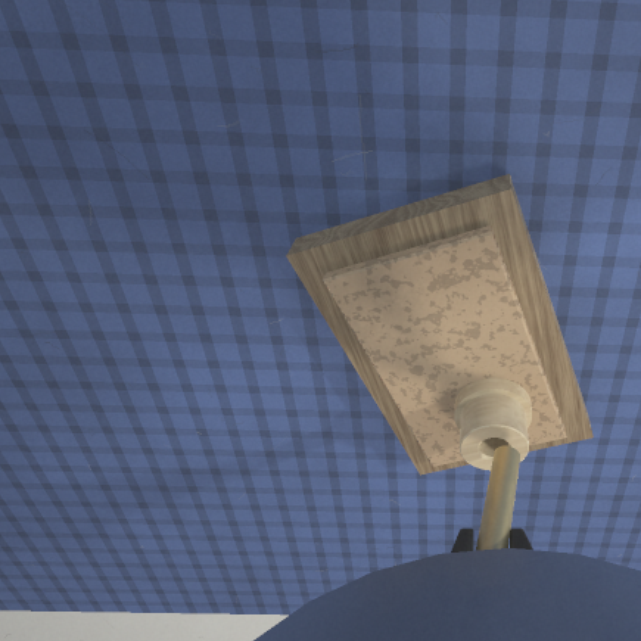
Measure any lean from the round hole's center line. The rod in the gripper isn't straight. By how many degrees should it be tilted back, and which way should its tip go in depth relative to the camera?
4°, tip toward the camera

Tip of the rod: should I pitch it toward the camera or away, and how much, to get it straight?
Toward, 4°

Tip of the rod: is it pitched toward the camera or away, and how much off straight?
Away, 4°

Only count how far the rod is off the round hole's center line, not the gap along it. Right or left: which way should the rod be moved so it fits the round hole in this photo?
left

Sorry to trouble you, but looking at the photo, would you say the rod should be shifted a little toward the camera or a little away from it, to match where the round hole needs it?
away

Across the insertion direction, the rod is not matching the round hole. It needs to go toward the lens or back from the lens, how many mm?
Back from the lens, 4.2 mm.

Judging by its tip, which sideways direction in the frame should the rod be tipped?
Left
